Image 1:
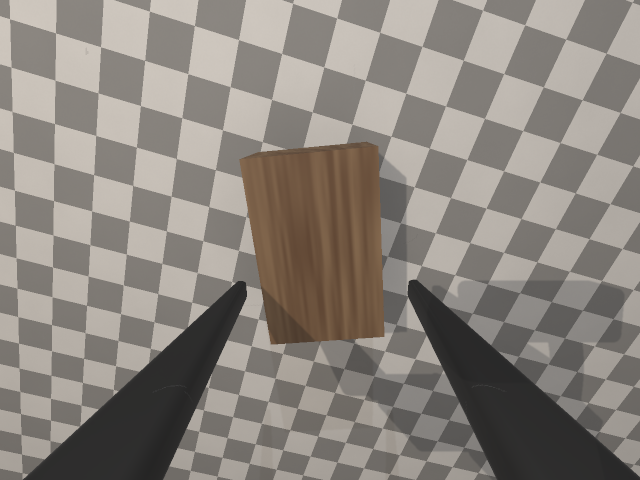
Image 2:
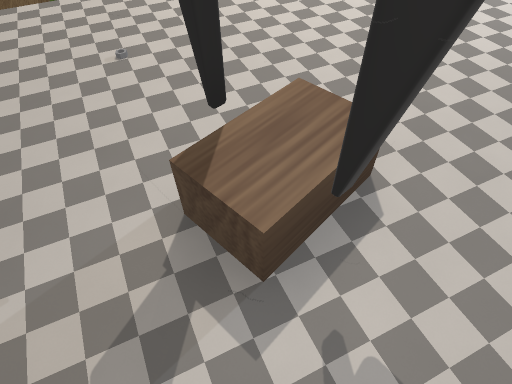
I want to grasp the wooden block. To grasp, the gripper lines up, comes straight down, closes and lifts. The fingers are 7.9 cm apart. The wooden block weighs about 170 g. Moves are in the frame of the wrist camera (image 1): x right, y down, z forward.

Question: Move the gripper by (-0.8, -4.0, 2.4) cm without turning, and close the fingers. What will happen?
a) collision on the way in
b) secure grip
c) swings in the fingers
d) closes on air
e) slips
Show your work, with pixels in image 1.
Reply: Open fingertips: (242, 211) and (382, 210)
Their height above the table: 1.6 cm
Way in: clear.
The fingers overlap it by 2.8 cm from their tips.
Width at the pads: 6.3 cm
Once gripped, the pads press on it about 5° from head-on.
Weight: about 170 g
Center of mass: (319, 241), 1.6 cm horizontally from the middle of where it's gripped
The pads can hold that.
Answer: b
